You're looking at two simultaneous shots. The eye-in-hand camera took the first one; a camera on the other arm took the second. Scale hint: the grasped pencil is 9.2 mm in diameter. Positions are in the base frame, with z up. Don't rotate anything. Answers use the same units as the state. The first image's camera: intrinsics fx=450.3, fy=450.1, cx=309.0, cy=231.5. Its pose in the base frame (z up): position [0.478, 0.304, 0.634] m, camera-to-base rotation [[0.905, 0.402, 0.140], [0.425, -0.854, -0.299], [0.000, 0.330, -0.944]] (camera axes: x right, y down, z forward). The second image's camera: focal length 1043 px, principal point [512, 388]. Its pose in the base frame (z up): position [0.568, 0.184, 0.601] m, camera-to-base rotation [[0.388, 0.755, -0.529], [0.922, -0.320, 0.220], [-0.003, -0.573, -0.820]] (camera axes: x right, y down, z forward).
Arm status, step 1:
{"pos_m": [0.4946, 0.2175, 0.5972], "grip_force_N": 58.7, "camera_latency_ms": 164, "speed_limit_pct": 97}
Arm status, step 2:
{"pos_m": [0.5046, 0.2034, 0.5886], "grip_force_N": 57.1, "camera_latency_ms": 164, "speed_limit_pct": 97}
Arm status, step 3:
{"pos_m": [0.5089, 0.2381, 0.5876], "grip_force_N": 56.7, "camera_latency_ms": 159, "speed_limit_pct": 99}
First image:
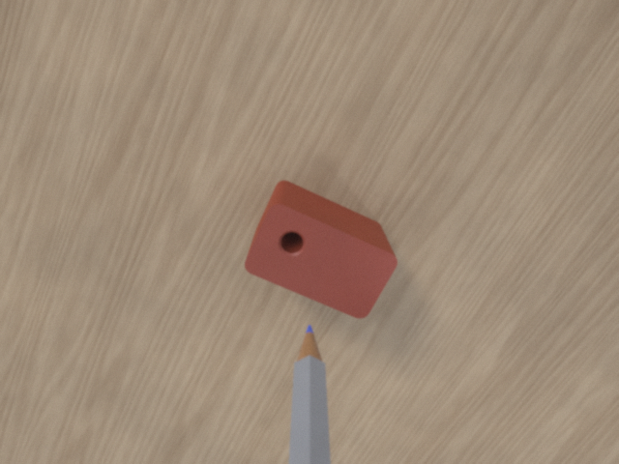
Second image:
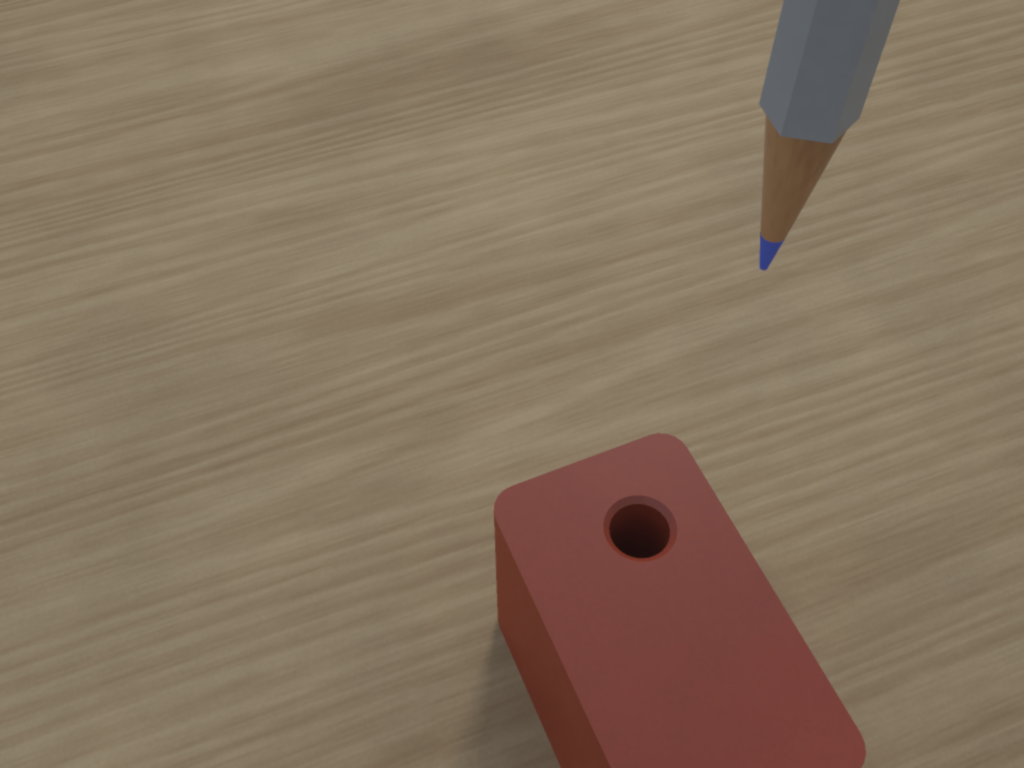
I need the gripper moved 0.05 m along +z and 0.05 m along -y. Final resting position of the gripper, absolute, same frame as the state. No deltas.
[0.5089, 0.1881, 0.6376]
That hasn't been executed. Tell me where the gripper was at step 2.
[0.5046, 0.2034, 0.5886]
